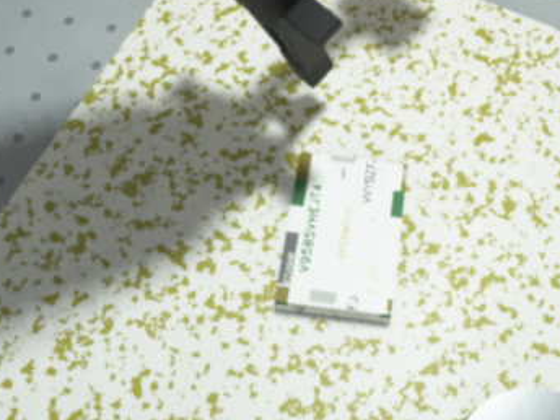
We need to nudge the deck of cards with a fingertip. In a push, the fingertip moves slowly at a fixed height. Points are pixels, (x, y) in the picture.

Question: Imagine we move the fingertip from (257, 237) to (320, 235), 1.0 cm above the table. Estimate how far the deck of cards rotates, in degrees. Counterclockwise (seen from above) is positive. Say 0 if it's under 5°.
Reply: 0
